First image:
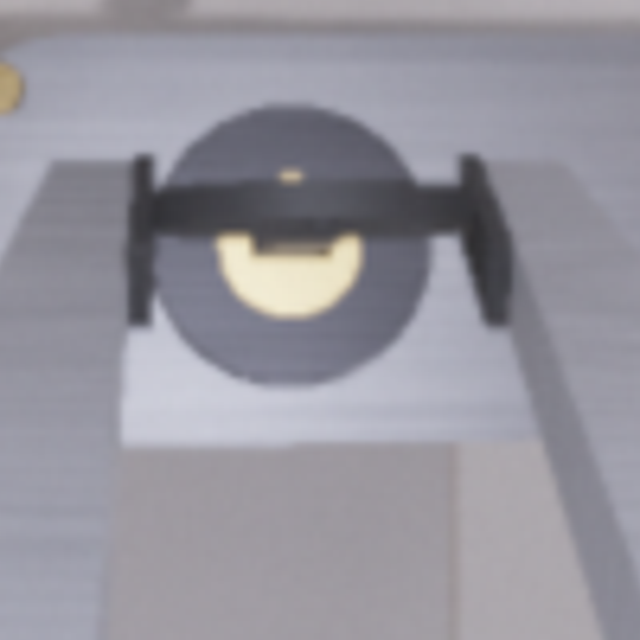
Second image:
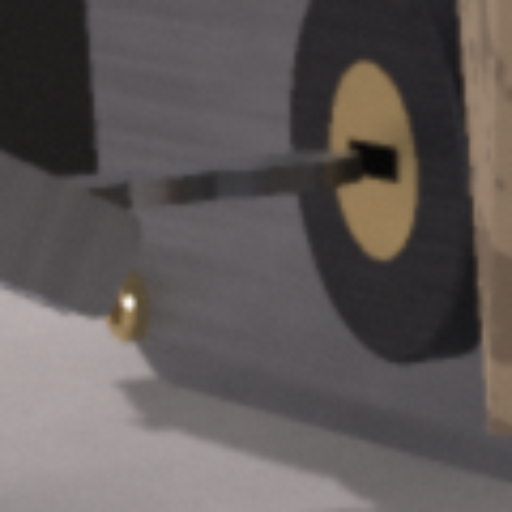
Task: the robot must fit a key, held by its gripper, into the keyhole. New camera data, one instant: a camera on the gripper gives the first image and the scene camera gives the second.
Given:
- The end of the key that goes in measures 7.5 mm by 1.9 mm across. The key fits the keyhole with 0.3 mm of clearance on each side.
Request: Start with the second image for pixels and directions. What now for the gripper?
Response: It's lined up and straight, so slide it straight in.
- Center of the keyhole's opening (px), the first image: (290, 245)
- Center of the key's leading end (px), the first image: (291, 242)
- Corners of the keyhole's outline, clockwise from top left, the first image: (249, 232), (332, 232), (332, 257), (249, 258)
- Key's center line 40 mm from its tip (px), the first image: (317, 207)
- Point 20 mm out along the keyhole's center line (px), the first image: (302, 230)
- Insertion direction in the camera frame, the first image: [0.00, 0.16, 0.99]
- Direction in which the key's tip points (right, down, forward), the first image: [0.00, 0.16, 0.99]
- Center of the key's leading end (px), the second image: (355, 165)
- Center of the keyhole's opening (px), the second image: (373, 160)
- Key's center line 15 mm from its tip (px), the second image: (153, 188)
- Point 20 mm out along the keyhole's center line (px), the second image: (102, 191)
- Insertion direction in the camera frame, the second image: [0.88, -0.15, 0.45]
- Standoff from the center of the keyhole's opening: 1.4 mm
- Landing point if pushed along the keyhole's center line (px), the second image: (373, 163)
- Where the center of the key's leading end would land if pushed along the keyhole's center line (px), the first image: (291, 243)
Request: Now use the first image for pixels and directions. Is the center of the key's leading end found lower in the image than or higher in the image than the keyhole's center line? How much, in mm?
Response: Higher, 0.2 mm
